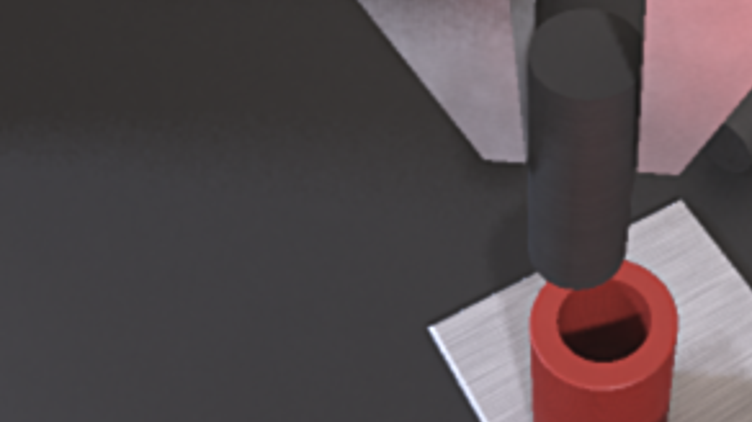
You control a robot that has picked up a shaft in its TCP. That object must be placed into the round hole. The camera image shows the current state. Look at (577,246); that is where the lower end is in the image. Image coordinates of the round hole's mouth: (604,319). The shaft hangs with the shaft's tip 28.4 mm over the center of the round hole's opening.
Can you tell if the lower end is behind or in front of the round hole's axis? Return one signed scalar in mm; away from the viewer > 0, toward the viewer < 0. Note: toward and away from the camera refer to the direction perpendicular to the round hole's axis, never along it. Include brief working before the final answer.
Lower end at (577,246), round hole at (604,319)
Gap along the axis ≈ 28.4 mm
Pushed straight in, it lands at (577,328)
Its miss has a component of 8.5 px toward the viewer
Scale that way ≈ 4.45 px/mm
Offset = 8.5 / 4.45 = 1.9 mm
So: -1.9

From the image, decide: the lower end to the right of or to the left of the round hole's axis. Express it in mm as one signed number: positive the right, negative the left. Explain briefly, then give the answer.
Lower end at (577,246), round hole at (604,319)
Gap along the axis ≈ 28.4 mm
Pushed straight in, it lands at (577,328)
Its miss has a component of 27.2 px to the left
Scale that way ≈ 5.01 px/mm
Offset = 27.2 / 5.01 = 5.4 mm
So: -5.4

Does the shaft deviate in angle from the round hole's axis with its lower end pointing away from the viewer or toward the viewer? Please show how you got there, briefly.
Lower end at (577,246)
50 mm back along its center line: (586,75)
If it were straight, that would be at (579,61)
The difference has a component of 13.1 px toward the viewer
At about 4.74 px/mm, that's 13.1 / 4.74 = 2.8 mm
Its top leans asin(2.8 / 50) = 3° that way, so its lower end points away from the viewer
So: Away

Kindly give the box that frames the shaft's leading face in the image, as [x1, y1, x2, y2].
[528, 204, 626, 289]

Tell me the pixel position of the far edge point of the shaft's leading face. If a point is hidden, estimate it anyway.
(579,204)
